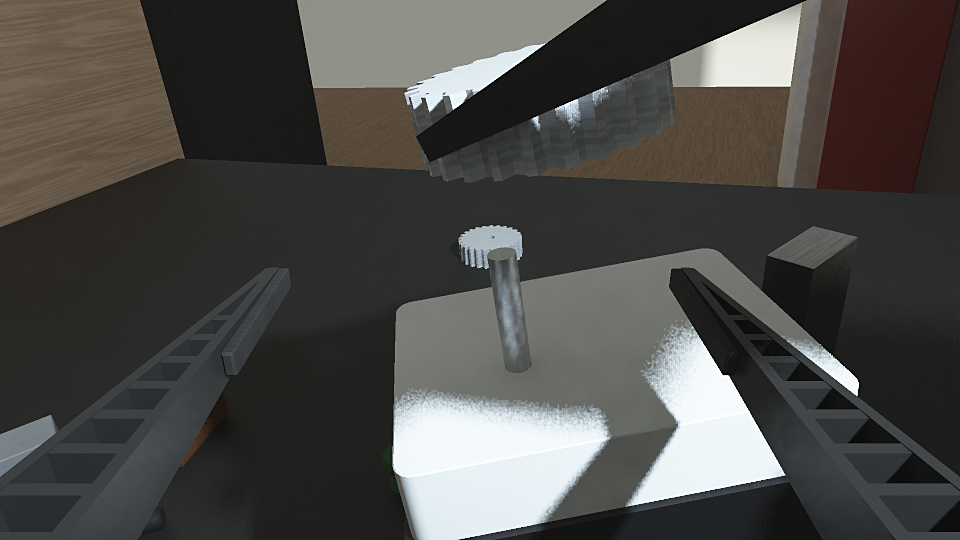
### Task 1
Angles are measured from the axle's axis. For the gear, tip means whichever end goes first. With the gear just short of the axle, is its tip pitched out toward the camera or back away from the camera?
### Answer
Out toward the camera

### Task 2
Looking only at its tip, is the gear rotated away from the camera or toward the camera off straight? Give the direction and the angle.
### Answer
Toward the camera, 2°

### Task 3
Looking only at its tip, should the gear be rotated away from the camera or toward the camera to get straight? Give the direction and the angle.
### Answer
Away from the camera, 2°

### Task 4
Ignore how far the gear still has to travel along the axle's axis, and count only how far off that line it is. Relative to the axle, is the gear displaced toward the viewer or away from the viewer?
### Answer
Toward the viewer

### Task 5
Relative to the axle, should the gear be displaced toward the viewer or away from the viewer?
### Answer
Away from the viewer

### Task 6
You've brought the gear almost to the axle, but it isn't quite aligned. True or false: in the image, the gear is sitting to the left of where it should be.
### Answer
False

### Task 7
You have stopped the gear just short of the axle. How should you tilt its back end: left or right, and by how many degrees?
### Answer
Right, 5°
